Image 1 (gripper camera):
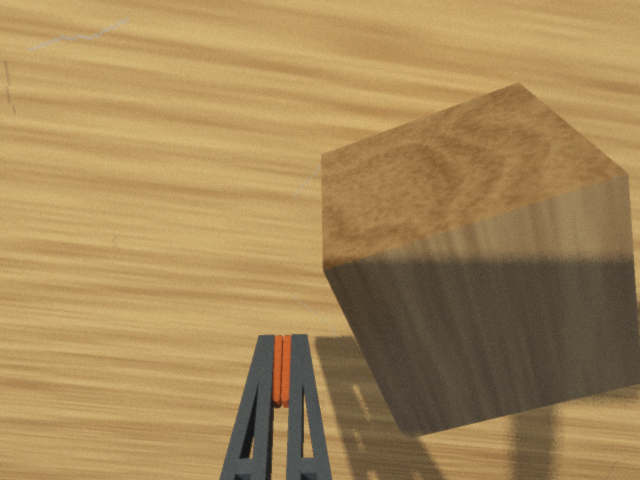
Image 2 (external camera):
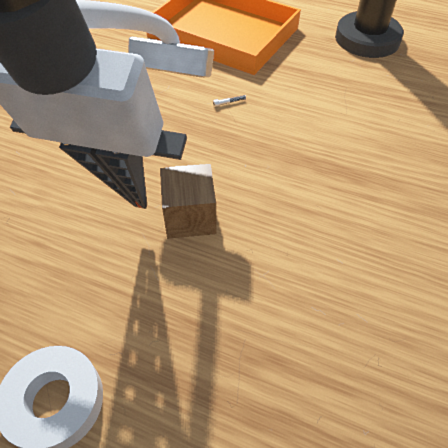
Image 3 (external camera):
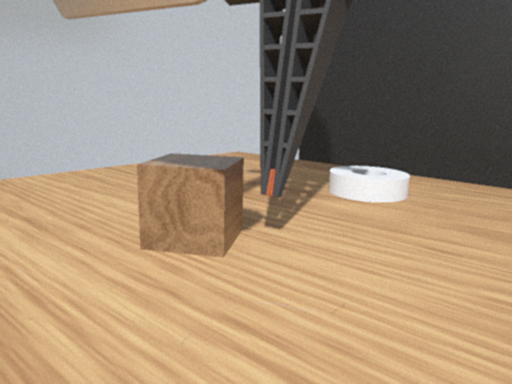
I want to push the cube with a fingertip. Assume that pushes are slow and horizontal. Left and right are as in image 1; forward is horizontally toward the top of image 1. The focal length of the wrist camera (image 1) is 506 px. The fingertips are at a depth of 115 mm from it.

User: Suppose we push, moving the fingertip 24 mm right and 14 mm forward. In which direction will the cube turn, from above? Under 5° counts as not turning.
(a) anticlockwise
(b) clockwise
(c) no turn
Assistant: c

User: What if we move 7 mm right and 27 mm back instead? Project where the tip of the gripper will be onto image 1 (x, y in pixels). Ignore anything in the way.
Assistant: (317, 417)

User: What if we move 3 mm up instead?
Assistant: (283, 348)

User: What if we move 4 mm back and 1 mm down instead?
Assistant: (284, 349)
